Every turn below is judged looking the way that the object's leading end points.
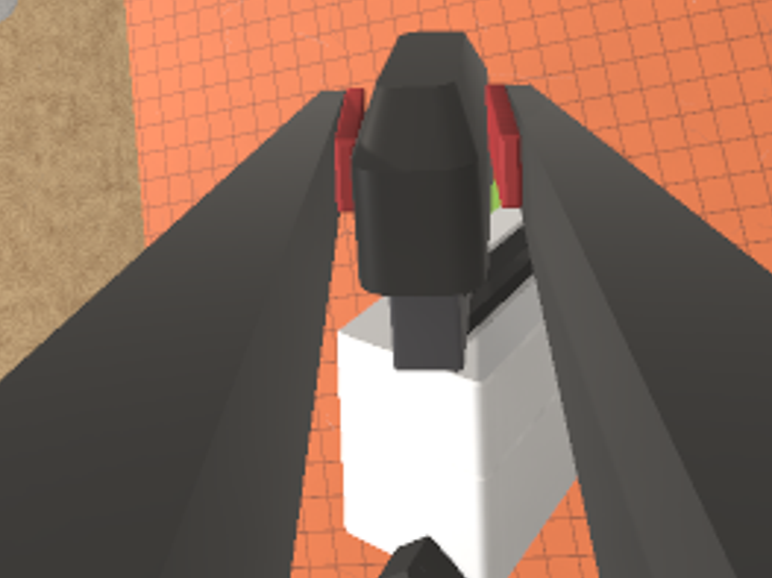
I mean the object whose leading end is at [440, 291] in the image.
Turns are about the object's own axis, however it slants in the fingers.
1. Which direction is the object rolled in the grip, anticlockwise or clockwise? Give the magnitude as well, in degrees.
6° clockwise
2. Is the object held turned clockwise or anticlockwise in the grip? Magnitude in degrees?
6° clockwise
